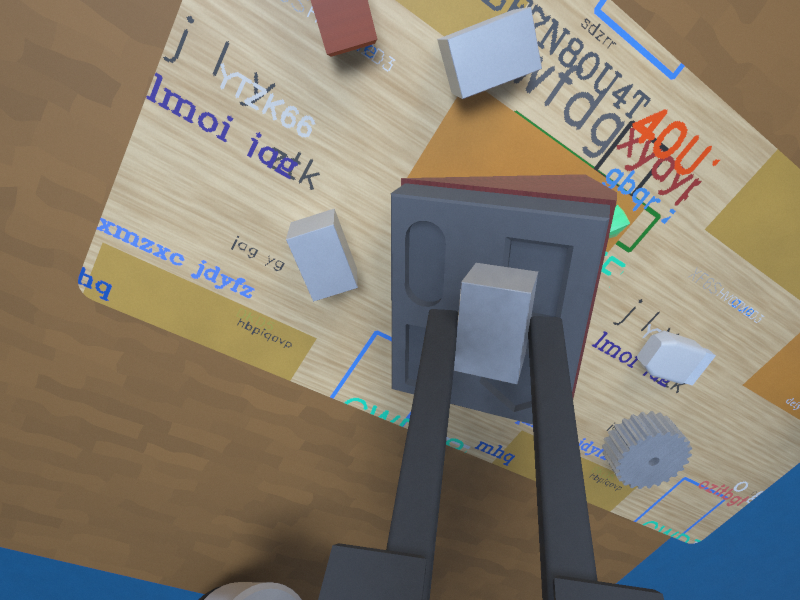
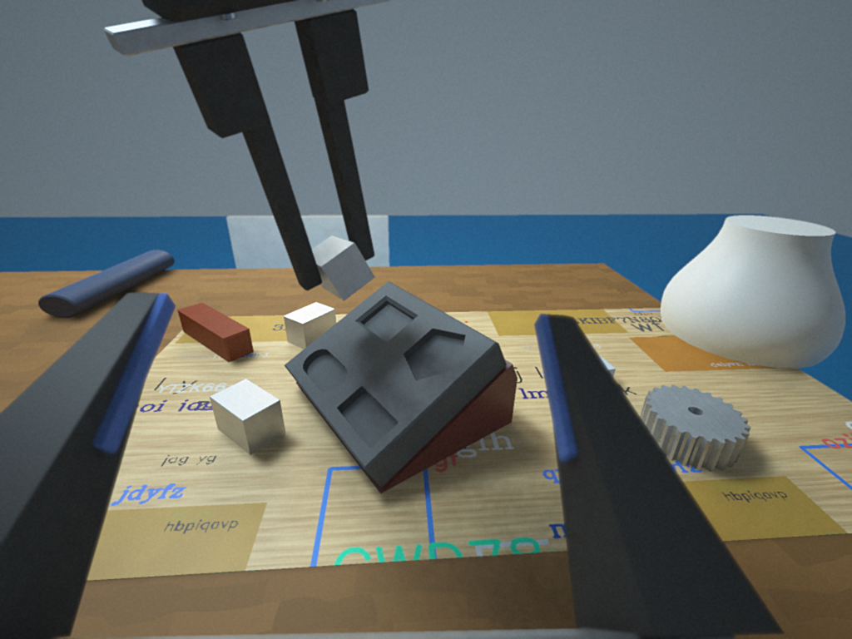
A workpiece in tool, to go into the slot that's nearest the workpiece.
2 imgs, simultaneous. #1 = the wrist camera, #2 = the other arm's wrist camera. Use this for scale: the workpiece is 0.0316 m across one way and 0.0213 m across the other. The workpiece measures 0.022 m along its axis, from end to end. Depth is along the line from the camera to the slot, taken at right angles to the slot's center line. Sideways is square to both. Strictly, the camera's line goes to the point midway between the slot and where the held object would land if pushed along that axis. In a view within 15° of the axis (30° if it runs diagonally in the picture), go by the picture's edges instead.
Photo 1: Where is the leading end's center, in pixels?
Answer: (501, 309)
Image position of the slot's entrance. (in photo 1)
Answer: (532, 283)
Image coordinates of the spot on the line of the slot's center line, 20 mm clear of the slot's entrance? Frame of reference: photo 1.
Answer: (525, 304)
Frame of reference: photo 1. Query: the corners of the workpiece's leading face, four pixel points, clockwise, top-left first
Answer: (476, 262), (538, 271), (525, 354), (467, 343)
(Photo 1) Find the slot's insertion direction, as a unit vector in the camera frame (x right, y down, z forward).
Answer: [0.36, -0.44, 0.82]
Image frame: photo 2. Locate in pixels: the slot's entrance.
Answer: (385, 318)
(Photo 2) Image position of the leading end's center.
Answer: (348, 282)
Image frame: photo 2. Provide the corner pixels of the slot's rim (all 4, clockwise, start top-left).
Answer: (358, 320), (385, 298), (413, 316), (385, 340)
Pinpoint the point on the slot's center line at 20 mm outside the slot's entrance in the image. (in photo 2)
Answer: (370, 294)
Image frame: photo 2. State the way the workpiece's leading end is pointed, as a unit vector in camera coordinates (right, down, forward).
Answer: [0.41, 0.74, 0.54]
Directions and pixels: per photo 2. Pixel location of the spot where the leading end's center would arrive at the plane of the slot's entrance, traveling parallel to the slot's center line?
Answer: (373, 323)
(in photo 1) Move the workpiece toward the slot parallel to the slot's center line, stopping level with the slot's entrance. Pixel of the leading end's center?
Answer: (516, 272)
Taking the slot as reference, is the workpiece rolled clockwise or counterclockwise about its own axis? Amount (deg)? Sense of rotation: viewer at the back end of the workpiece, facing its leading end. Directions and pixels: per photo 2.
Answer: 0 degrees
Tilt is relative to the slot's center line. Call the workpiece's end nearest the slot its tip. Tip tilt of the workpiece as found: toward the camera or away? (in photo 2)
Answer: As found, the tip is tilted 7° toward the camera.
